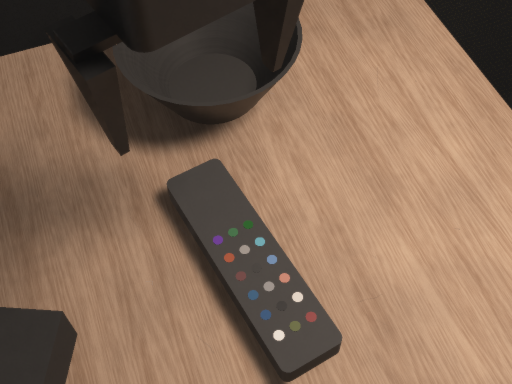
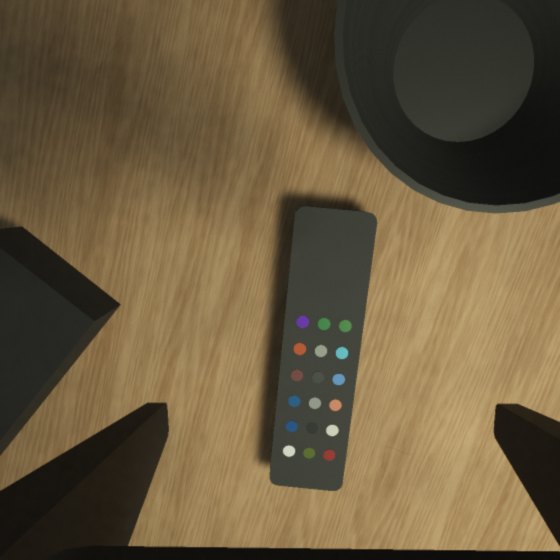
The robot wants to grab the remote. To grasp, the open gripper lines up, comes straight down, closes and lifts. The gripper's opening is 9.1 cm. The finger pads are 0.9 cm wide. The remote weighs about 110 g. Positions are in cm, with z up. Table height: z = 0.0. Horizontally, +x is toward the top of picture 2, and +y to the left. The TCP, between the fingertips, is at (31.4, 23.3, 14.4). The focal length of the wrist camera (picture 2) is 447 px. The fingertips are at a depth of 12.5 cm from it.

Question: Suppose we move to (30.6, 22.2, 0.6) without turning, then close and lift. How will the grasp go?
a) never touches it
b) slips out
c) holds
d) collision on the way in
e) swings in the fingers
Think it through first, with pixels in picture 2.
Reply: Open fingertips: (251, 315) and (406, 315)
Their height above the table: 0.6 cm
Way in: clear.
The fingers overlap it by 1.3 cm from their tips.
Width at the pads: 4.5 cm
Once gripped, the pads press on it about 5° from head-on.
Weight: about 110 g
Center of mass: (319, 352), 2.1 cm horizontally from the middle of where it's gripped
The pads can hold that.
Answer: c
